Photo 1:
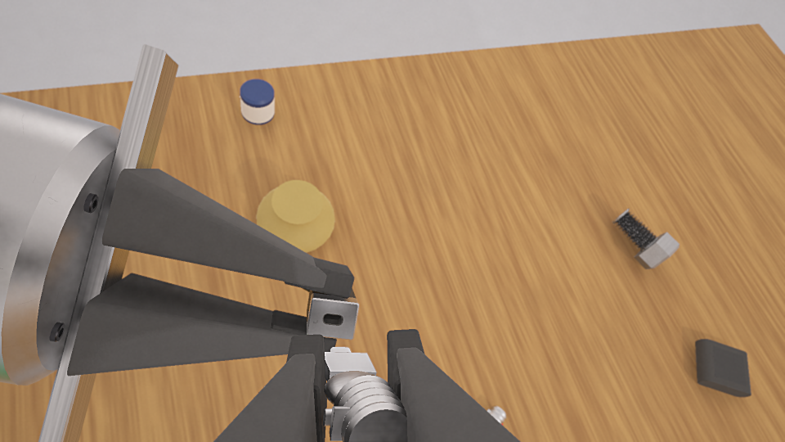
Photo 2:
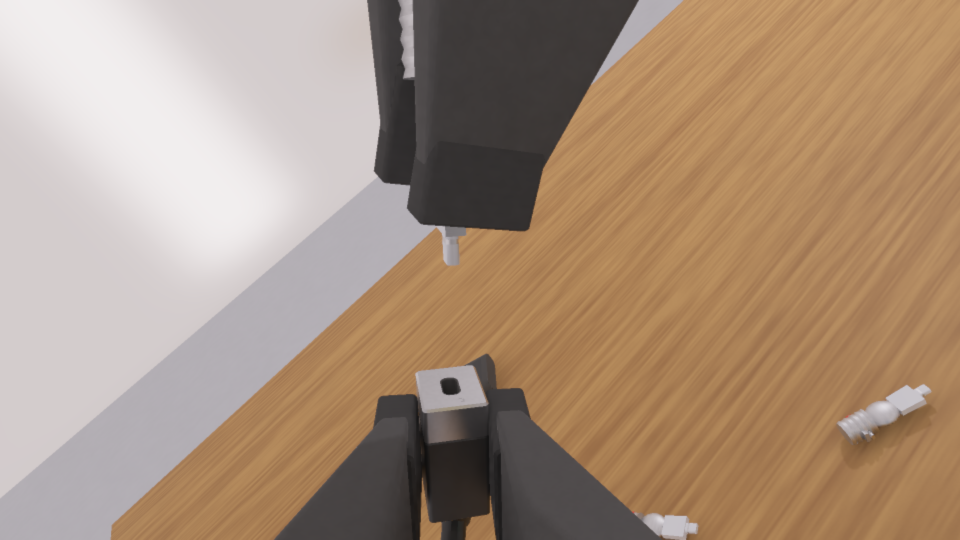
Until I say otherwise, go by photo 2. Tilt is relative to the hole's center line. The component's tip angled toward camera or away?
toward
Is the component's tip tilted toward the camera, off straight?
Yes.
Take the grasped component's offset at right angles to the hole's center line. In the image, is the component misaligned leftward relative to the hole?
No
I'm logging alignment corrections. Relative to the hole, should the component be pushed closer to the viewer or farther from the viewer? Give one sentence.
It should be pushed closer to the viewer.
